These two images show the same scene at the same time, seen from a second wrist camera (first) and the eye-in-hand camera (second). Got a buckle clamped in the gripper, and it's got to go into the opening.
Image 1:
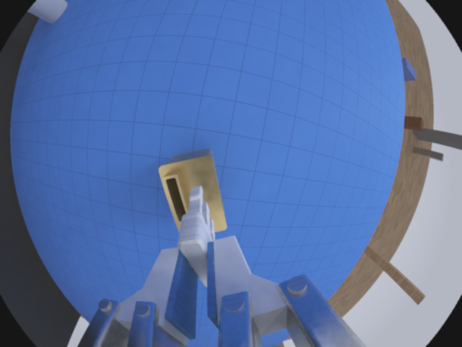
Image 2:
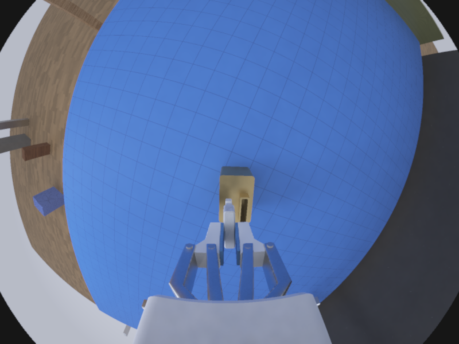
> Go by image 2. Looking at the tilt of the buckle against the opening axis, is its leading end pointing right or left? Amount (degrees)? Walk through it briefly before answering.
Leading end at (228, 211)
30 mm back along its center line: (229, 222)
If it were straight, that would be at (229, 226)
The difference has a component of 0.6 px right
At about 1.07 px/mm, that's 0.6 / 1.07 = 0.6 mm
Its back end leans asin(0.6 / 30) = 1° that way, so its leading end points left
=> 1 degree left
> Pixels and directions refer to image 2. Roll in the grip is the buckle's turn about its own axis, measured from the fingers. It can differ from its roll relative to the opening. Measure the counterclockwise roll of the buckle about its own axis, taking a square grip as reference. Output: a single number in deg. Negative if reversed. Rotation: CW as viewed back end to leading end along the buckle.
0
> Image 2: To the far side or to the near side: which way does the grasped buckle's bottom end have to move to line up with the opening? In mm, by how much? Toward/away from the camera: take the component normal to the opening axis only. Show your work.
Image 2: leading end at (228, 211), opening at (243, 211)
Image 1: leading end at (202, 206), opening at (177, 201)
Let g be the gap along the axis, d the offset away from image 2's camera, and s the offset to the right in image 2
s ≈ -16.9 mm
In image 2 it looks -3.9 mm out along the axis: 0.49 g + 0.87 d + 0.08 s = -3.9
In image 1 it looks -3.8 mm out along the axis: 0.46 g - 0.61 d + 0.65 s = -3.8
Solving: g = 6.7 mm, d = -6.7 mm
=> 6.7 mm to the far side
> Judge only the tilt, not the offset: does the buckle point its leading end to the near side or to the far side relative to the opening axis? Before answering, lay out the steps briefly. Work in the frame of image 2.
If it were straight, the buckle would be seen about 29° from end-on
It's seen about 21° from end-on
Its back end leans 29 - 21 = 8° to the near side, so its leading end points to the far side
=> far side
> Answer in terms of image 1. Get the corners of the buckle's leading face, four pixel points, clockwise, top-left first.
(191, 188), (201, 185), (213, 221), (204, 223)
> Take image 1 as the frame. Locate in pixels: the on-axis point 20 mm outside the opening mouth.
(170, 215)
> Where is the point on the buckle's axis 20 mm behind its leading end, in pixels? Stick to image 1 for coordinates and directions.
(202, 226)
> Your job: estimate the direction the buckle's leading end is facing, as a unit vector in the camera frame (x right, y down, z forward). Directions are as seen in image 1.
[-0.14, -0.38, 0.91]
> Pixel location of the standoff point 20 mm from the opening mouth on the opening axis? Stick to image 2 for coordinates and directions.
(245, 220)
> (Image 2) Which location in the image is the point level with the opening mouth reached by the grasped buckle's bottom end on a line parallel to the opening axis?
(228, 208)
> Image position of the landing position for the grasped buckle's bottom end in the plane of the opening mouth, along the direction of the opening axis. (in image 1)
(203, 201)
